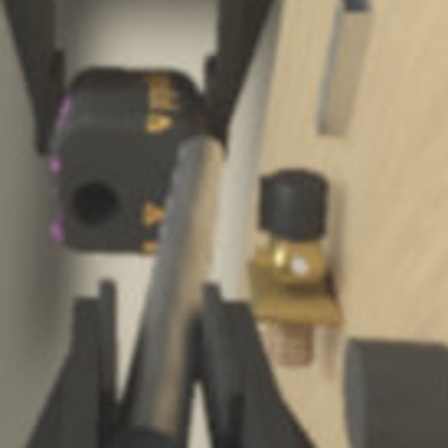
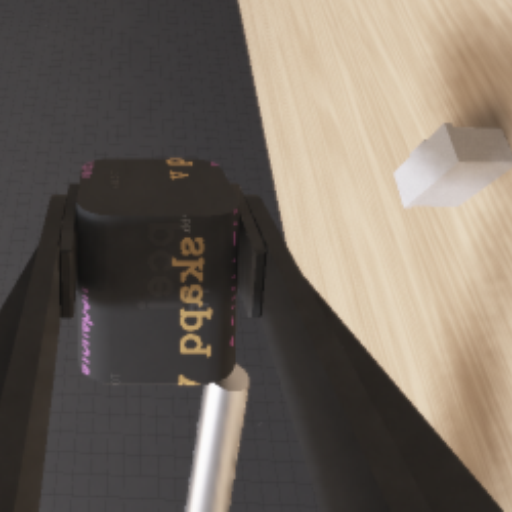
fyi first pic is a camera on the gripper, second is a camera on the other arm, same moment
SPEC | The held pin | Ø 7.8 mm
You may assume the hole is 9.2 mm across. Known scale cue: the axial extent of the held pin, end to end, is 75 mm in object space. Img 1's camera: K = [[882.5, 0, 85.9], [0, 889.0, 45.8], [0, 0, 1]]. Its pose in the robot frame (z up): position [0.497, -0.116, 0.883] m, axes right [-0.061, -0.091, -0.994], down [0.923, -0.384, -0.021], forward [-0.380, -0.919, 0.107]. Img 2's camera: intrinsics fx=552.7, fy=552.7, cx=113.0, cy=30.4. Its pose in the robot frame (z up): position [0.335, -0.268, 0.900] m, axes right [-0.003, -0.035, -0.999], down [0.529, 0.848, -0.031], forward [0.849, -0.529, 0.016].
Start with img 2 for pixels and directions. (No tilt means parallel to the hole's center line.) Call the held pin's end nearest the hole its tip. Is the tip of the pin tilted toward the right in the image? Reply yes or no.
yes
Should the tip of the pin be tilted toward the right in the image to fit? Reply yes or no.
no
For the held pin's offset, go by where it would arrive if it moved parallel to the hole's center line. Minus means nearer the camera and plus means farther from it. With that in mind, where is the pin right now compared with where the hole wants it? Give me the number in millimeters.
-8.6 mm
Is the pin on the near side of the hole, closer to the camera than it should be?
Yes
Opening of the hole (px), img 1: [94, 204]
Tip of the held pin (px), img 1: [201, 157]
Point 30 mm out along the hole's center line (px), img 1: [80, 293]
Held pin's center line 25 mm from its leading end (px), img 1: [190, 222]
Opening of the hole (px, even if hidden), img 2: [122, 329]
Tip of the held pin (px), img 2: [227, 375]
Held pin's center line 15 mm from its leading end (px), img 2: [216, 448]
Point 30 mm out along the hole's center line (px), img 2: [122, 464]
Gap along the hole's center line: 1.3 mm
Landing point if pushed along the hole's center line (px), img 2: [227, 368]
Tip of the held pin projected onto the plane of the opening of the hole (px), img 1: [201, 154]
